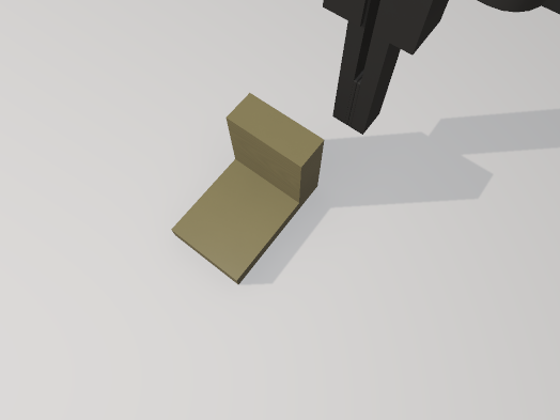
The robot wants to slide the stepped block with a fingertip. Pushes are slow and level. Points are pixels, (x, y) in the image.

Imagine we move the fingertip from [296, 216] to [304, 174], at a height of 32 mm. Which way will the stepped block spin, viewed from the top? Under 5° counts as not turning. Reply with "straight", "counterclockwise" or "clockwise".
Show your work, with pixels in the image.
In the image, it goes mostly up.
The center of mass is at [261, 177]. Projected to the push's height, it's at [260, 166].
The push's line passes right of the center of mass.
Pushing up, right of the center of mass, turns it counterclockwise.
Answer: counterclockwise
